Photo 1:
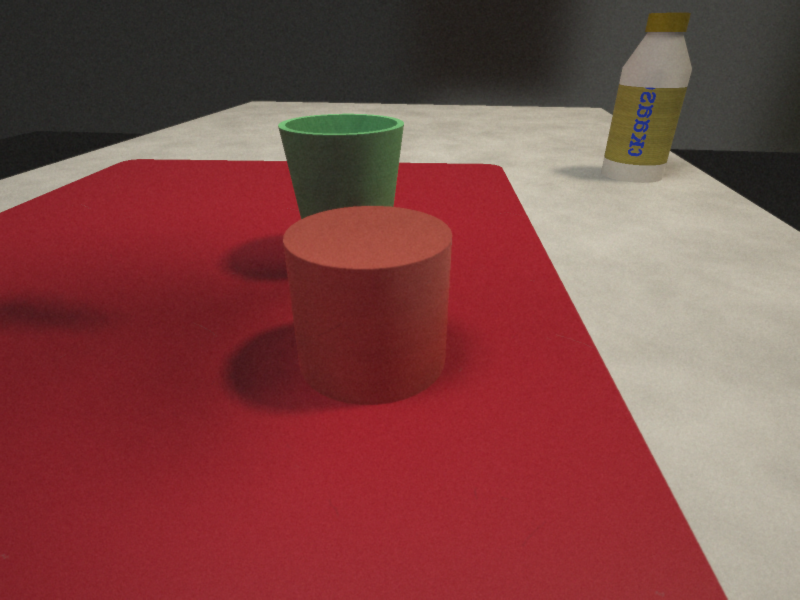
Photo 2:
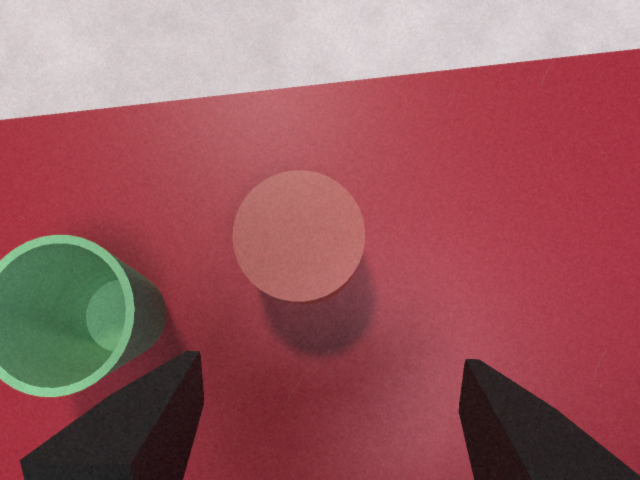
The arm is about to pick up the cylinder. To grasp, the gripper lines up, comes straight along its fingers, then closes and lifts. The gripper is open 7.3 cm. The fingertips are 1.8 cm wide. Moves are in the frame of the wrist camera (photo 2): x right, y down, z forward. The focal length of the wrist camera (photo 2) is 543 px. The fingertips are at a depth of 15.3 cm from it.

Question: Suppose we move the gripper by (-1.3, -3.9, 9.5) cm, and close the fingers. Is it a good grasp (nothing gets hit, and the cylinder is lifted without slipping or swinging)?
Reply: Yes.

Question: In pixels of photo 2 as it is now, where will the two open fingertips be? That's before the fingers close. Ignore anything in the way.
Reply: (219, 240) and (379, 244)

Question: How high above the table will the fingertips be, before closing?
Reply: 4.7 cm

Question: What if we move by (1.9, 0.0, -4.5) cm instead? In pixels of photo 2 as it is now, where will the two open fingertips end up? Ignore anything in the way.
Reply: (248, 433) and (618, 446)

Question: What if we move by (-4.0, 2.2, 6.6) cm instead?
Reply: (140, 390) and (320, 396)

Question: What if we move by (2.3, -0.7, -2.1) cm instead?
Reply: (276, 369) and (578, 378)

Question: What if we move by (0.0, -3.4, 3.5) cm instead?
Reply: (224, 255) and (434, 260)

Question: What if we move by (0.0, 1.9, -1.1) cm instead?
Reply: (193, 460) and (472, 470)

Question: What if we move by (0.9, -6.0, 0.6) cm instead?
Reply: (238, 169) and (488, 174)
